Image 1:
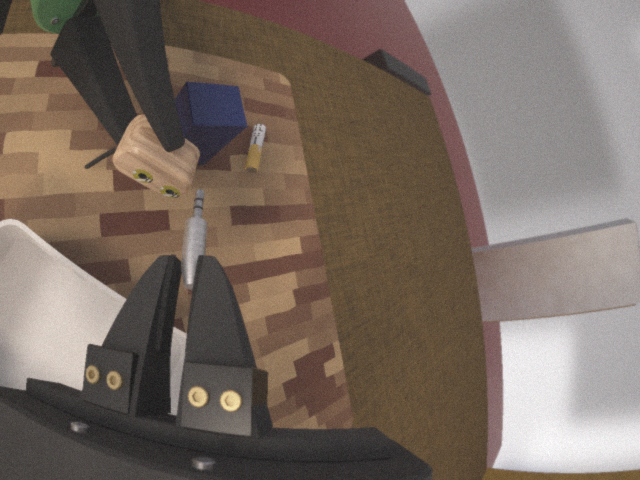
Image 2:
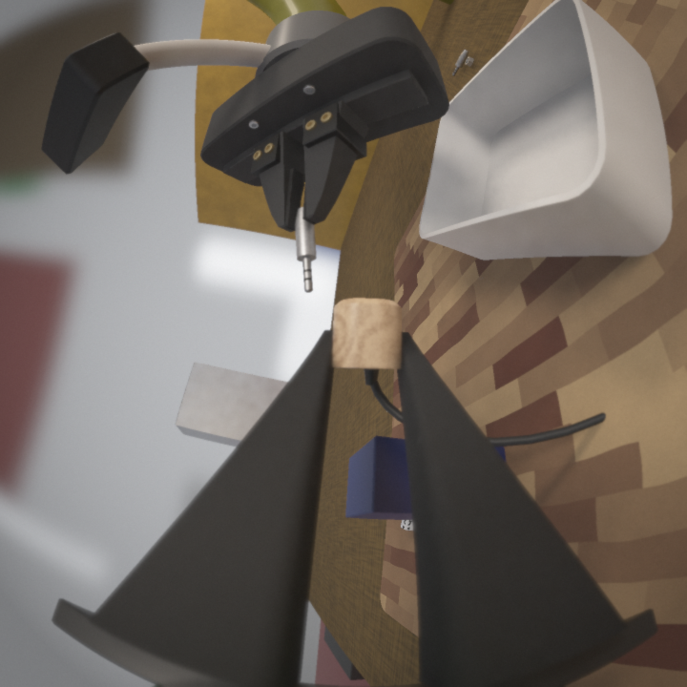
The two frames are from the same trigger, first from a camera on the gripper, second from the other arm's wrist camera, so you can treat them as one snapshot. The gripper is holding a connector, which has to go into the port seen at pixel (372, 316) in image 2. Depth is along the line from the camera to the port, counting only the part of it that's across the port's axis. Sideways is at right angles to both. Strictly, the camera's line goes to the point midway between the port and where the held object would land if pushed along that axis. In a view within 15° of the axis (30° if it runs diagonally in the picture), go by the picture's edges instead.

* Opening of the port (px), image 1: (169, 191)
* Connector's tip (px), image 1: (200, 191)
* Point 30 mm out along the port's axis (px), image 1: (153, 256)
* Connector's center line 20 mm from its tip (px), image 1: (194, 239)
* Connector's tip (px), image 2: (308, 291)
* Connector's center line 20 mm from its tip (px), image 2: (305, 244)
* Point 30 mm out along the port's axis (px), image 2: (373, 241)
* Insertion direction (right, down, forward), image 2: [-0.03, 1.00, -0.09]
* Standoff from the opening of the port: 9.1 mm
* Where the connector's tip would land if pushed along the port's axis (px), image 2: (307, 315)
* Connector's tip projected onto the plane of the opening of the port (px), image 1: (205, 171)

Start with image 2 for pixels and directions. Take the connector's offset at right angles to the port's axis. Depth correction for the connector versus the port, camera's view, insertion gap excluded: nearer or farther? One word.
nearer

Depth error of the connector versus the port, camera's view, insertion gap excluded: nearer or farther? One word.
farther

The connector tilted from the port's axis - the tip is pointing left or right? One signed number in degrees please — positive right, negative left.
7

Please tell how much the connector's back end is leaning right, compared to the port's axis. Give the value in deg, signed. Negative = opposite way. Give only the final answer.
-7

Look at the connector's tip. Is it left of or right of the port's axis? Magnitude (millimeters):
24.3 mm left

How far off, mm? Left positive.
24.3 mm

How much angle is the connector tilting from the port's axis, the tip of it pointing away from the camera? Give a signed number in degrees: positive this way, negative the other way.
-2

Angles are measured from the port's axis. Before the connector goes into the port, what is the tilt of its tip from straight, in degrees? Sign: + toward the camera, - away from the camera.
+2°

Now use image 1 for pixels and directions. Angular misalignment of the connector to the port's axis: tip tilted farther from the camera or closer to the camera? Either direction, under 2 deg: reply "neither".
Farther

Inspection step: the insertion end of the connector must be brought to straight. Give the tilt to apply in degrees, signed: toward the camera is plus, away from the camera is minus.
6°
